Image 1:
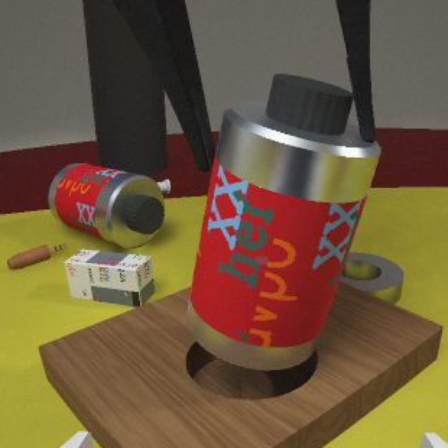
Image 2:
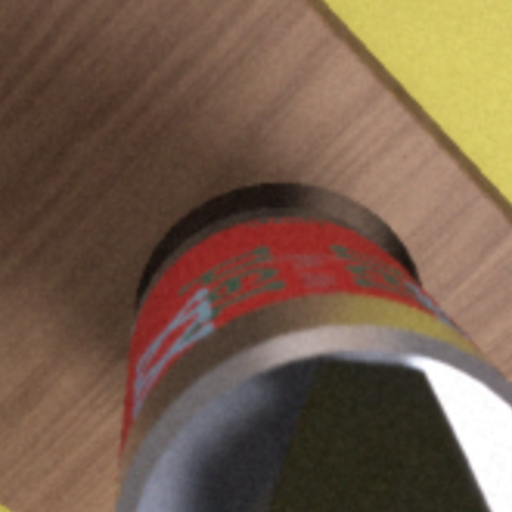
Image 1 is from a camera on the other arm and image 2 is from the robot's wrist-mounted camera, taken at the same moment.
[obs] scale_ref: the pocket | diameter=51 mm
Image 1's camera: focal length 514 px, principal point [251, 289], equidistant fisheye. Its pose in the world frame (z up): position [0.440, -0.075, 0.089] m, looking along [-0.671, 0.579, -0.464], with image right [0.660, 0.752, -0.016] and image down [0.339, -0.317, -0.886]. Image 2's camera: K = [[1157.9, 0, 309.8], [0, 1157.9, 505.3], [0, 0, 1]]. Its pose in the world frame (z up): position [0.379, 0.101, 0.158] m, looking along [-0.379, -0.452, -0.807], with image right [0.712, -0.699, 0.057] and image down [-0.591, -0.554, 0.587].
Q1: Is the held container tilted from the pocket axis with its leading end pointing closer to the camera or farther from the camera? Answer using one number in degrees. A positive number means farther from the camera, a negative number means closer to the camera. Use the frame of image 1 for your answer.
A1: 4.5

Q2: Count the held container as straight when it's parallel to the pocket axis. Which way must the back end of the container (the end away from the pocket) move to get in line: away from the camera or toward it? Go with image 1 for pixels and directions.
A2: Away from the camera

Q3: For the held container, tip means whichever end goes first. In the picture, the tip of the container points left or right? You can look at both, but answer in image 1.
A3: left

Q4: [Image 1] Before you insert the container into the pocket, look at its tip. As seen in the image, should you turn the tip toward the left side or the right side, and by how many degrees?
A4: The right side, 12.7 degrees

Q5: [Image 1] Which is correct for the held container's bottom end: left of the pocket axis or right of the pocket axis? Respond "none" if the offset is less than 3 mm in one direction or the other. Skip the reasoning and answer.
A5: none

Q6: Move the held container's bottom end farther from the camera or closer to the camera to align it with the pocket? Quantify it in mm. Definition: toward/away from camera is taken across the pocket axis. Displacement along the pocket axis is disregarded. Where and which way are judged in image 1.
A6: closer, 0.7 mm

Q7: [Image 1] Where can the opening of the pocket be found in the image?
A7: [251, 357]

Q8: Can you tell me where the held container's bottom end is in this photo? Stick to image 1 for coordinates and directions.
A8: [251, 329]

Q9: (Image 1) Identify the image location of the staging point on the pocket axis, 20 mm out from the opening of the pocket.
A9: [250, 312]

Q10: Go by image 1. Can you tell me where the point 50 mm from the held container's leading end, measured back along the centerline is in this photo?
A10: [282, 207]

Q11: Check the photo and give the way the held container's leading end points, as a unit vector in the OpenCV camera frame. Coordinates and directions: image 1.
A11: [-0.20, 0.83, 0.52]

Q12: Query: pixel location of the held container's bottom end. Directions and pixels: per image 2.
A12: [278, 356]

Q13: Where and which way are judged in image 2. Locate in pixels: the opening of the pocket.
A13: [280, 323]

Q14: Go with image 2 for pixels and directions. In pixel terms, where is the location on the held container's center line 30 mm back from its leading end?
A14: [298, 412]

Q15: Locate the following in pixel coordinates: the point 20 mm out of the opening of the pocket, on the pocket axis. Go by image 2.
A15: [285, 380]

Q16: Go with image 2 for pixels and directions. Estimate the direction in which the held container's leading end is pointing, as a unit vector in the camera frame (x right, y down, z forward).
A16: [-0.12, -0.39, 0.91]

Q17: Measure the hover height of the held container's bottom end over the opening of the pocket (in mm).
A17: 12.1 mm

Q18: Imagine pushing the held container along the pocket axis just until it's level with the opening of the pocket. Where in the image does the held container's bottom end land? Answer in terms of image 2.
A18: [276, 322]

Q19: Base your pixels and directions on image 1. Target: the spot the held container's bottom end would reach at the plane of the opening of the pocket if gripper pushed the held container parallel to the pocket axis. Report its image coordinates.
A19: [252, 356]

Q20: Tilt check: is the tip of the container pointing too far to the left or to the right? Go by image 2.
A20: left

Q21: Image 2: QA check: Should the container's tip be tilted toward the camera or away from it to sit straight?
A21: The tip should be tilted 12.8° toward the camera.

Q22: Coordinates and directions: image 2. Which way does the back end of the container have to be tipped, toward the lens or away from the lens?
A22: Away from the lens
